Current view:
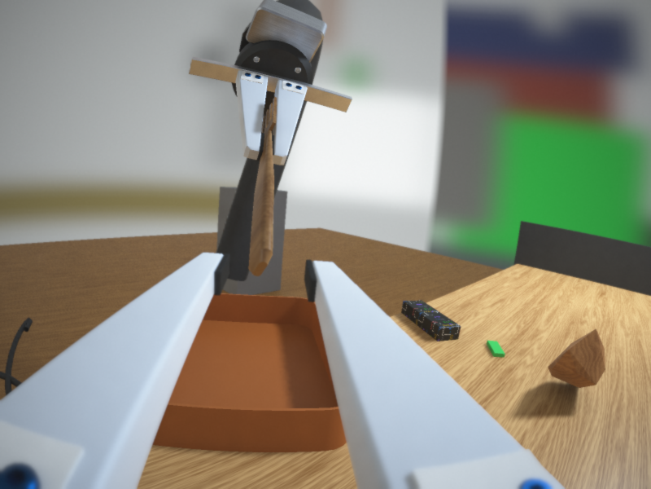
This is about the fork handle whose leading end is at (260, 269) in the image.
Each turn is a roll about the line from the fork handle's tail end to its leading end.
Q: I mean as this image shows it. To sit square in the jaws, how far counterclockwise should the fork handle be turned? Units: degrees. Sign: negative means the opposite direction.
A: 10
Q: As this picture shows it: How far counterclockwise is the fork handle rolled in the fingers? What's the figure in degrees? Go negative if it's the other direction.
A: -10
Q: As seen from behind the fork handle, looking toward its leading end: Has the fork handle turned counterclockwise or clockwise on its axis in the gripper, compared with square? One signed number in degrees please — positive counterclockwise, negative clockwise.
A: 10
